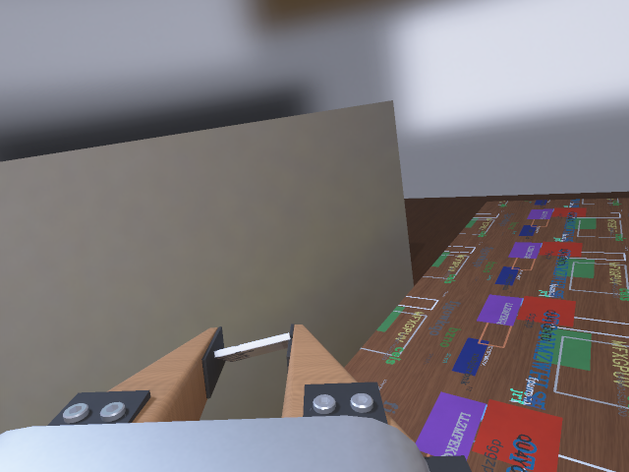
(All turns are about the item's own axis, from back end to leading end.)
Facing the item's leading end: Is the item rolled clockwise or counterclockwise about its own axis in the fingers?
clockwise
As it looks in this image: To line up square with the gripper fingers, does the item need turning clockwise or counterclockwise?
clockwise
